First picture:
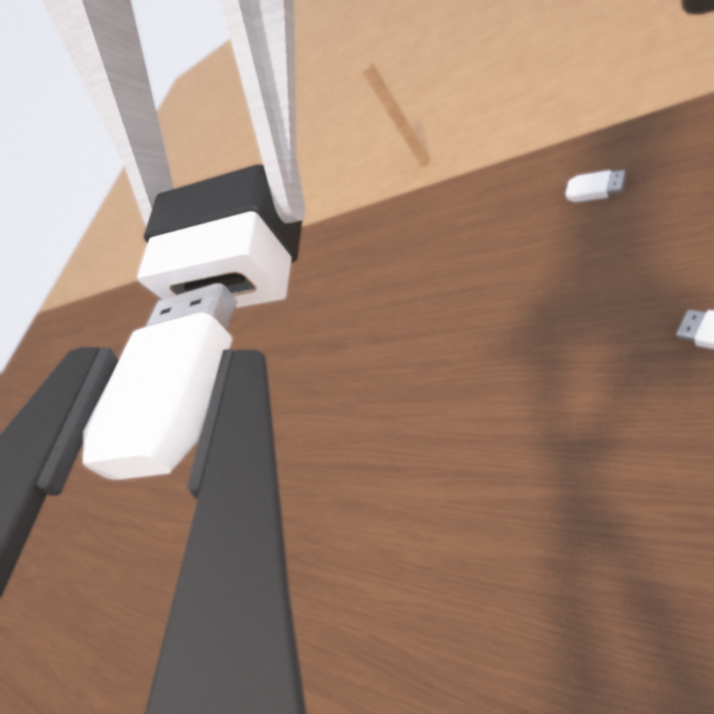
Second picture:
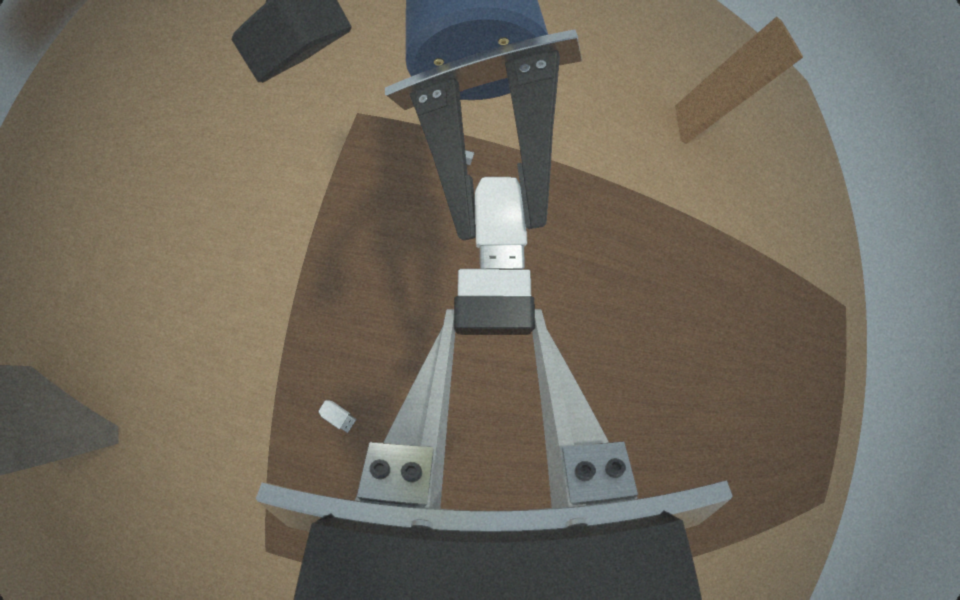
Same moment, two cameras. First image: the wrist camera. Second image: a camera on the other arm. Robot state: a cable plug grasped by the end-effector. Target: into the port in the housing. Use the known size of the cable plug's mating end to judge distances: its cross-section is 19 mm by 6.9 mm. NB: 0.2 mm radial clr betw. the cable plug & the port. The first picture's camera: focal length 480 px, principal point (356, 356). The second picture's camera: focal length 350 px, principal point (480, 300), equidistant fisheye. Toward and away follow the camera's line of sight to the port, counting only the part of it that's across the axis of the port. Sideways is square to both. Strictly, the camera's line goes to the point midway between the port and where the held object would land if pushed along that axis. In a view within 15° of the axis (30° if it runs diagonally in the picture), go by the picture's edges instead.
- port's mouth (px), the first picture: (212, 288)
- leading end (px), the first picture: (197, 302)
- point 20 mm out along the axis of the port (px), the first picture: (194, 368)
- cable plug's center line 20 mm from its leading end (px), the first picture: (167, 373)
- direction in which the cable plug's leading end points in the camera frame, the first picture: [0.10, -0.78, 0.62]
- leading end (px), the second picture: (502, 269)
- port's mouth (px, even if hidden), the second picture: (493, 276)
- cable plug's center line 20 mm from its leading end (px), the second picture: (500, 224)
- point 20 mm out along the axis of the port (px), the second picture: (493, 233)
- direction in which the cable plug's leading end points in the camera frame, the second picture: [0.03, 1.00, -0.03]
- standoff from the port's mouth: 3 mm
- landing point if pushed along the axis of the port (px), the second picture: (502, 276)
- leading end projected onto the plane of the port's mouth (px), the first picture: (199, 291)
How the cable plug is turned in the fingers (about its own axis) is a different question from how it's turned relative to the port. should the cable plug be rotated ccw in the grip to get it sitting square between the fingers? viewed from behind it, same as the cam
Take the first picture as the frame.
no
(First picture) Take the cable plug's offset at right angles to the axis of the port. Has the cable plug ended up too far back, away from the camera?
Yes
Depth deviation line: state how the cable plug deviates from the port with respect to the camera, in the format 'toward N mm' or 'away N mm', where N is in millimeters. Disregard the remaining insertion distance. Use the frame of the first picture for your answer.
away 2 mm
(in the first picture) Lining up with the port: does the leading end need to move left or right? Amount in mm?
3 mm right
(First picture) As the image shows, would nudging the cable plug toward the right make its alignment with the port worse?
No
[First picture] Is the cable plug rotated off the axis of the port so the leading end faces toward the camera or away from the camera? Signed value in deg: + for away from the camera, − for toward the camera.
10
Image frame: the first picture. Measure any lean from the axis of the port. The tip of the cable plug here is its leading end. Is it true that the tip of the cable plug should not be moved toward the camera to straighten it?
No
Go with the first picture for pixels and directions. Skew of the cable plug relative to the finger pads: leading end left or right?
right
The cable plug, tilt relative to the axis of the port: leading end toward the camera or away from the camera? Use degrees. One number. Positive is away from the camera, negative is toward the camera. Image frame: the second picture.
12
